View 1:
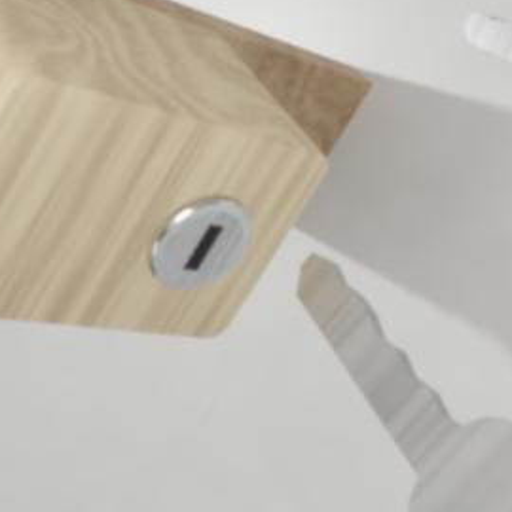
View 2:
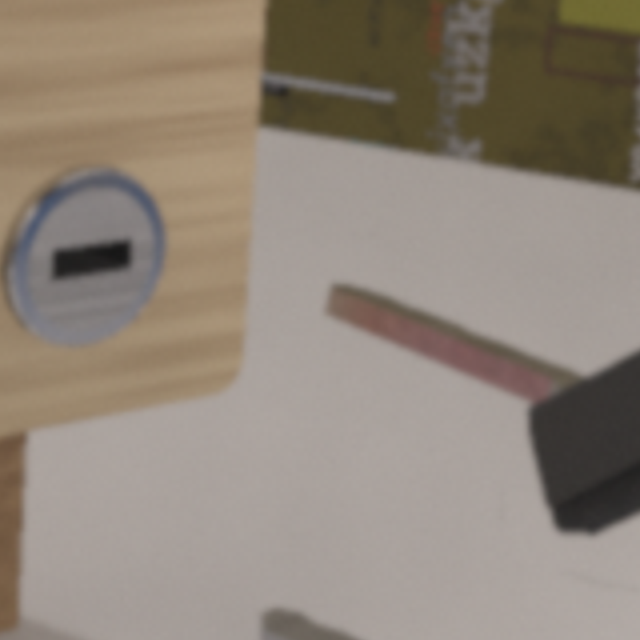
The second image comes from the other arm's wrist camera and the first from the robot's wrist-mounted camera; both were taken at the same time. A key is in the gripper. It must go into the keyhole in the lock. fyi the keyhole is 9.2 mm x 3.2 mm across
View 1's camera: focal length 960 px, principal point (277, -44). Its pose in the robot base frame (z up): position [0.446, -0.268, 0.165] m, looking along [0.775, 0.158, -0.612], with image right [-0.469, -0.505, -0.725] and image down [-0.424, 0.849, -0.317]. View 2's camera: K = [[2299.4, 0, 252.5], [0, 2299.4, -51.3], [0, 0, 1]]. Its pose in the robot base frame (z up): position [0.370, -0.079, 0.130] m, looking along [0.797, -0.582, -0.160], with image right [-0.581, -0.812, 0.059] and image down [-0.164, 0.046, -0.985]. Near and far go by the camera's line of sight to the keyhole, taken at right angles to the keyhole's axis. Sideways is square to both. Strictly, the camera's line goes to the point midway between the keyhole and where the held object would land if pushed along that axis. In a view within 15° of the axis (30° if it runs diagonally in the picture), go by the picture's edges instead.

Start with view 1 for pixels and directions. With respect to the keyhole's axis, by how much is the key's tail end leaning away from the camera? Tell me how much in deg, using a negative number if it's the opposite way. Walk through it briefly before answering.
If it were straight, the key would be seen about 54° from end-on
It's seen about 52° from end-on
Its tail end leans 54 - 52 = 2° nearer to the camera, so its tip points further from the camera
Answer: -2
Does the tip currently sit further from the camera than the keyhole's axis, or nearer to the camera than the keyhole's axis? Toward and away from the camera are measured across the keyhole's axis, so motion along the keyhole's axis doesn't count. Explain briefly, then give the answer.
View 1: tip at (311, 261), keyhole at (203, 247)
View 2: tip at (341, 297), keyhole at (91, 259)
Let g be the gap along the axis, d the offset away from view 1's camera, and s the offset to the right in view 1
s ≈ 12.3 mm
In view 1 it looks 10.3 mm out along the axis: 0.76 g + 0.65 d - 0.03 s = 10.3
In view 2 it looks -7.6 mm across the axis (down is positive): 1.0 d + 0.04 s = -7.6
Solving: g = 21.0 mm, d = -8.1 mm
Answer: Nearer
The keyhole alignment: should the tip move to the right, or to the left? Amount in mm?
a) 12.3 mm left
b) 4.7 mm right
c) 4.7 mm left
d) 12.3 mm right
a
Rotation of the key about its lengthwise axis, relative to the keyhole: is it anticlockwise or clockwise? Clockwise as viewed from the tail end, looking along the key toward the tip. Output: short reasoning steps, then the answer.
Across its tip, its midline runs from (305, 268) to (317, 255)
Matched to the keyhole, that would run from (306, 268) to (315, 254)
So it's rolled about 14° clockwise
Answer: Clockwise
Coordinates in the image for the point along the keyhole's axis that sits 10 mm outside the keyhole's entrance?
(229, 289)
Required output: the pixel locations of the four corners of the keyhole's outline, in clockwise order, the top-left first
(209, 223), (224, 226), (197, 271), (181, 268)
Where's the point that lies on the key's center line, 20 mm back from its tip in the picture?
(386, 365)
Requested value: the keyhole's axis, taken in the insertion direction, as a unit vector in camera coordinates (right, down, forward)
[-0.47, -0.42, 0.78]
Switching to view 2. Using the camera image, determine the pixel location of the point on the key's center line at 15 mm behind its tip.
(445, 340)
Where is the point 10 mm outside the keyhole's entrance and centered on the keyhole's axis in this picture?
(147, 288)
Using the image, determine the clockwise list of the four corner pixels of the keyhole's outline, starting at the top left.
(51, 249), (132, 238), (130, 269), (50, 281)
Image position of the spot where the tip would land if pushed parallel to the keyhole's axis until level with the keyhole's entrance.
(215, 238)
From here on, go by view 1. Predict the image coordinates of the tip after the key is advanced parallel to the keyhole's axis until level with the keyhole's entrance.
(246, 174)
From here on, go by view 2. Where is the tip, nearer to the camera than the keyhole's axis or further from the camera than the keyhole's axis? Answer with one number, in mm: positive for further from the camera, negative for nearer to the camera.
12.8
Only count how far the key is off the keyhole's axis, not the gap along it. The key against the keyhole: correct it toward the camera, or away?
toward the camera
